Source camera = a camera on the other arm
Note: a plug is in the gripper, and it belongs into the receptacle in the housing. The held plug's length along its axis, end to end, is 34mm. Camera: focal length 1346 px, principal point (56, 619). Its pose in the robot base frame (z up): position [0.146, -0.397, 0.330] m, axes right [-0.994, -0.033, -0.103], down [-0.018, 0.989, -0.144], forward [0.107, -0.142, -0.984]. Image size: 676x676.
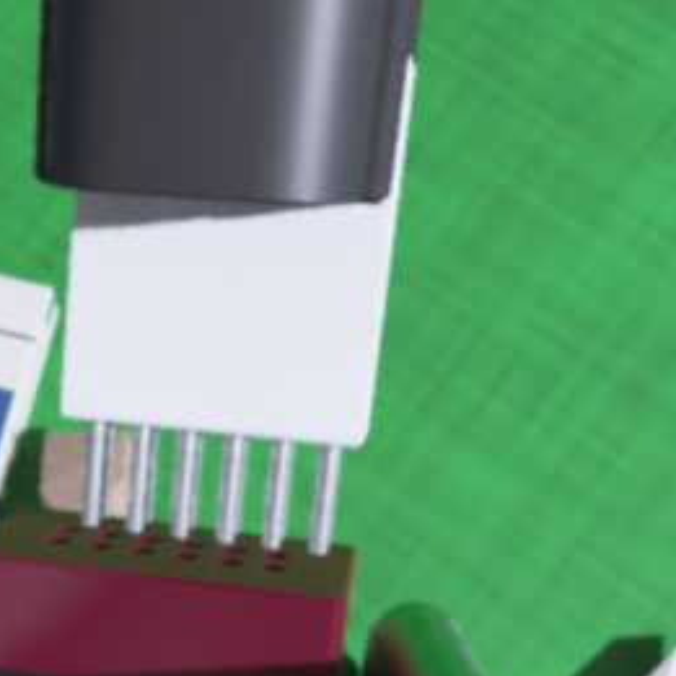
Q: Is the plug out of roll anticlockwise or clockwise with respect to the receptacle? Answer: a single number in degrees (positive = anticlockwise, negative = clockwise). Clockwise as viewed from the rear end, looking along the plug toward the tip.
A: 0
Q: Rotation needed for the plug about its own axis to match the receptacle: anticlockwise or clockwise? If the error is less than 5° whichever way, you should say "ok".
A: ok
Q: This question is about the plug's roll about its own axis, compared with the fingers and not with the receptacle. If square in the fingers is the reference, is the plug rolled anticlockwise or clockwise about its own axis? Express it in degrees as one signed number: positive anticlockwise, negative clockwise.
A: 0
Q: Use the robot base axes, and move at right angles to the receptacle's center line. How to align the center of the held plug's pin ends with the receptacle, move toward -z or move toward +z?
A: -z
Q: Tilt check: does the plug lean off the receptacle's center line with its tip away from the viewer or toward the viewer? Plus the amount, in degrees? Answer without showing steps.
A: toward, 3°
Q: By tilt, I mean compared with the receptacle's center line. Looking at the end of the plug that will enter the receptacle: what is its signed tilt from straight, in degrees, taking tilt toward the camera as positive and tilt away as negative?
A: 3°
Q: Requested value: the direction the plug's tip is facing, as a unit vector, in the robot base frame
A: [0.08, 0.91, -0.42]
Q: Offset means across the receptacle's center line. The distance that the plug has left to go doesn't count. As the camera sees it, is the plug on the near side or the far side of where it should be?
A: the near side
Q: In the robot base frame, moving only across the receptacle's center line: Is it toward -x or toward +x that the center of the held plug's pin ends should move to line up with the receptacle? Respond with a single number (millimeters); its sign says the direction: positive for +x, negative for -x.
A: 2.8
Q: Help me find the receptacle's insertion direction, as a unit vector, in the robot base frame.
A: [0.07, 0.89, -0.46]
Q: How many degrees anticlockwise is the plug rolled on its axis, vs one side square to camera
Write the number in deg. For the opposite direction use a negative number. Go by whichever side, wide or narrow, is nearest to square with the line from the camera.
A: -8
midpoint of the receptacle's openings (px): (167, 547)
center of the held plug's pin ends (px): (204, 533)
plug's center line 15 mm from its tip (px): (224, 335)
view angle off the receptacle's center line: 74°
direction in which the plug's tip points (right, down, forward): [-0.06, 0.95, 0.29]
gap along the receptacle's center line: 2.9 mm
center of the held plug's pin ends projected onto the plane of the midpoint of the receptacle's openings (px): (201, 568)
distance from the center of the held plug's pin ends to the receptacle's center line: 5.8 mm
